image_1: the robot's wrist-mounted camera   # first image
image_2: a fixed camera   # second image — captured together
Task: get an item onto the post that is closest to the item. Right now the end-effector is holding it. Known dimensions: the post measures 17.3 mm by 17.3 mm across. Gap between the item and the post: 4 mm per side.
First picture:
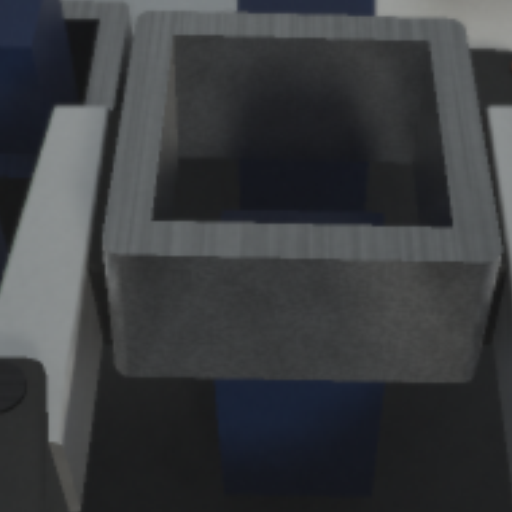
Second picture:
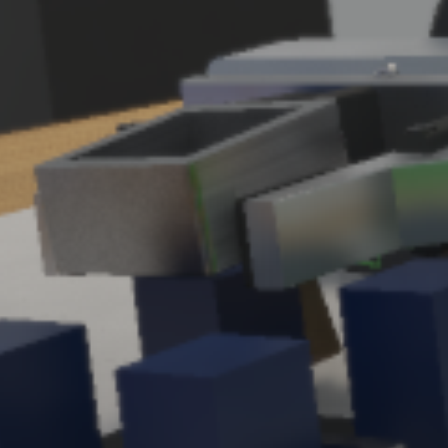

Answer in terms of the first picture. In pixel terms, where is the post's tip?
(301, 277)

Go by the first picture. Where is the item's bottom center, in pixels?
(295, 246)

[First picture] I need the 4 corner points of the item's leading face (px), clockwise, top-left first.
(145, 132), (445, 139), (477, 385), (113, 378)

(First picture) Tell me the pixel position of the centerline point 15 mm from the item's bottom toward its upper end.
(301, 136)

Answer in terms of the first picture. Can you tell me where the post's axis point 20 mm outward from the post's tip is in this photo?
(303, 148)

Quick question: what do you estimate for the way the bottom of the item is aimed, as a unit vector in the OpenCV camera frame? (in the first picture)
[-0.04, 0.74, 0.68]

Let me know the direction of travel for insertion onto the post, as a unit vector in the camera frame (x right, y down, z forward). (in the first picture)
[-0.01, 0.66, 0.75]

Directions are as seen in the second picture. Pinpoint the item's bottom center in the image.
(209, 239)

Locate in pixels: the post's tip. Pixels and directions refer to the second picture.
(213, 264)

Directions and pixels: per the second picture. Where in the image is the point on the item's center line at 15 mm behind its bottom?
(188, 143)

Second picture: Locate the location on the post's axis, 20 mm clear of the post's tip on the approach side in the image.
(197, 134)

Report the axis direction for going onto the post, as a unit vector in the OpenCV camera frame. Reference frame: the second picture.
[0.10, 0.99, 0.09]

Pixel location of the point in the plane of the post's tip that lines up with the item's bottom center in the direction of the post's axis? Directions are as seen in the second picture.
(213, 266)

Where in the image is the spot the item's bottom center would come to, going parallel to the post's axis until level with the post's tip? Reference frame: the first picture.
(295, 271)

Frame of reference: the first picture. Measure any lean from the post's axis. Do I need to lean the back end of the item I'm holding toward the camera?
Yes.

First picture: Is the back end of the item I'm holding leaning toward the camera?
No.

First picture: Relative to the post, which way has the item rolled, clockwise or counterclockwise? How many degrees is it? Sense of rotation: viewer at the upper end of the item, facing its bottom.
counterclockwise, 1°

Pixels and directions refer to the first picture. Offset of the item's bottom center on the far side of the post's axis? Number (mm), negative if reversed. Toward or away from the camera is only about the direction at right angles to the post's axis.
+1
